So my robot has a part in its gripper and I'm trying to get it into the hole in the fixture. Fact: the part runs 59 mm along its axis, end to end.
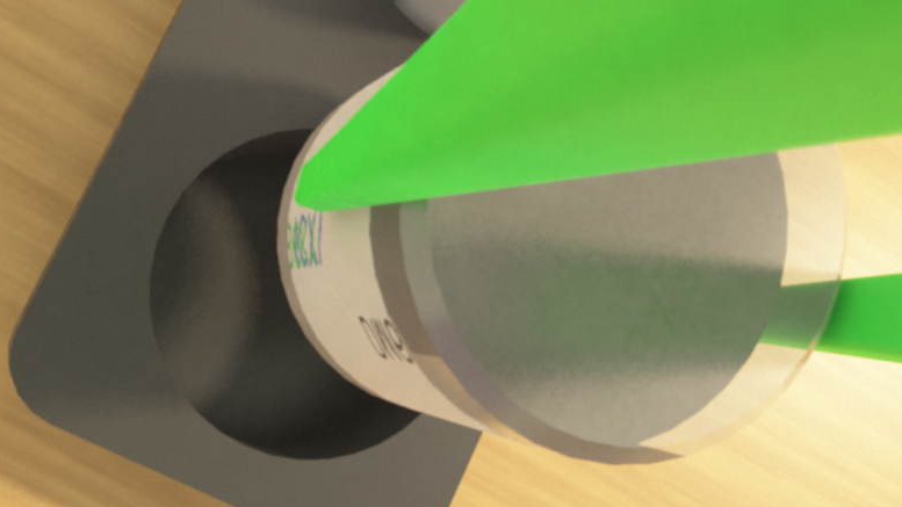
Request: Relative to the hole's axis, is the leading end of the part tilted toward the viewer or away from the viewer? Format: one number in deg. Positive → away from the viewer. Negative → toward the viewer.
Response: 2
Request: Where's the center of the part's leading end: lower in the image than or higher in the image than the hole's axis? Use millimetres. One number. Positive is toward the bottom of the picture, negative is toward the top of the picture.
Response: -5.7
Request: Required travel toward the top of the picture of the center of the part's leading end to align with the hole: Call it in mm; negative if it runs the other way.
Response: -5.7
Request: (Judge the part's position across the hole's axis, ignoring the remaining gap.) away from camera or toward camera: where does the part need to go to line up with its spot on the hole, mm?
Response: toward camera, 14.6 mm
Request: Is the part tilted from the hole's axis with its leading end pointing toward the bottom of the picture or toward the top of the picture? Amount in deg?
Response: 1° up
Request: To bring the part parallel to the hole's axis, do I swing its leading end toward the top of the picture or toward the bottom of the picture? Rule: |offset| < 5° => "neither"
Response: neither
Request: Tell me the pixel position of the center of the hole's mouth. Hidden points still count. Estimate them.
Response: [316, 294]
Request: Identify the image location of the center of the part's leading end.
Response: [438, 241]
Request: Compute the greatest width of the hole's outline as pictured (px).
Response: 331
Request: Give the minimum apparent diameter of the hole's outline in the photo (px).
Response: 318
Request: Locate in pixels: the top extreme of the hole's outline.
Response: [296, 129]
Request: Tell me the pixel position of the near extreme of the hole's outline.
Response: [150, 314]
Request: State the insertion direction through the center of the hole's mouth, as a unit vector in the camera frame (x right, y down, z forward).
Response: [-0.30, 0.00, 0.95]
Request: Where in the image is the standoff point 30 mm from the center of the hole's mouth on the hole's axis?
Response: [376, 290]
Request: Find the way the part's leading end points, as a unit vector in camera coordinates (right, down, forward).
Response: [-0.27, -0.02, 0.96]
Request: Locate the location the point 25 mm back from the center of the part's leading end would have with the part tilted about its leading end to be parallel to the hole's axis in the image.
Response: [511, 229]
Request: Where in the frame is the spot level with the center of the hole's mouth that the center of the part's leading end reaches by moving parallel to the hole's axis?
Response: [400, 247]
